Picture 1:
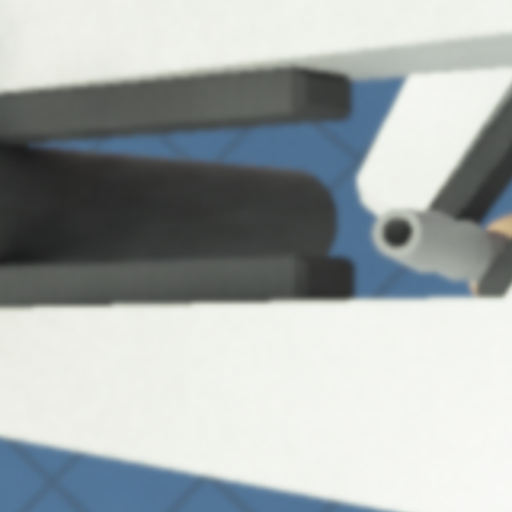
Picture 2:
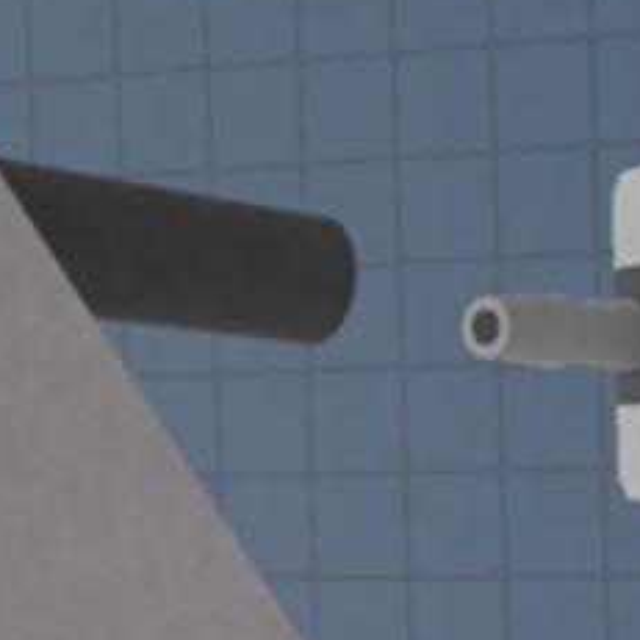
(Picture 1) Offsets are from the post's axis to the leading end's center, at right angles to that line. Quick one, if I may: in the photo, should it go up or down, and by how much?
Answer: Up, 1.3 mm

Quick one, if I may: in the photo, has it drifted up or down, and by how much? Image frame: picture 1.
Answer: Down, 1.3 mm

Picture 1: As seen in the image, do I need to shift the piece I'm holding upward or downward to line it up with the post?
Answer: upward

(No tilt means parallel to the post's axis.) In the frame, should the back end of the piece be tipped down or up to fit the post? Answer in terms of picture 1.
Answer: up

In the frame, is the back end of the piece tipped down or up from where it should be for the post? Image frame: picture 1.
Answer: down

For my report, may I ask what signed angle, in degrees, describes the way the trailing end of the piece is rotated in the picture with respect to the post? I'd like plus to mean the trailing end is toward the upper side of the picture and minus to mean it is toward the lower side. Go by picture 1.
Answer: -6.3°

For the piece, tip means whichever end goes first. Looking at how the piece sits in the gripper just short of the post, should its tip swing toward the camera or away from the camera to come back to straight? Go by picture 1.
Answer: Its tip should swing 7.7° away from the camera.

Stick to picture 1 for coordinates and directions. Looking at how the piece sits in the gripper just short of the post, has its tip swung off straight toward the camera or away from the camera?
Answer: Its tip has swung 7.7° toward the camera.

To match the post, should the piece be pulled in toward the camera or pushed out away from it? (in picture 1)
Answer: Pulled in

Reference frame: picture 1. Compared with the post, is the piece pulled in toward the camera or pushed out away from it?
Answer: Pushed out
